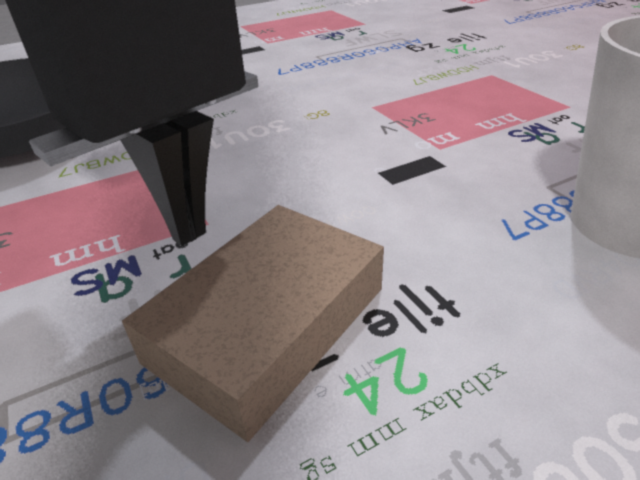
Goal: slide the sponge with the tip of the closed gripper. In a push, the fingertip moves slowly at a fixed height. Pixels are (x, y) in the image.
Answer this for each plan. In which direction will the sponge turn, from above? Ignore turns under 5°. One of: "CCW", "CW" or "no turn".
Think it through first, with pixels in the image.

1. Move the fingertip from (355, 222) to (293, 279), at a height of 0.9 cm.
Center of mass: (265, 303)
Looking along the push, its line passes 0.2 cm right of the center of mass.
That leaves almost no lever to turn it.
Answer: no turn
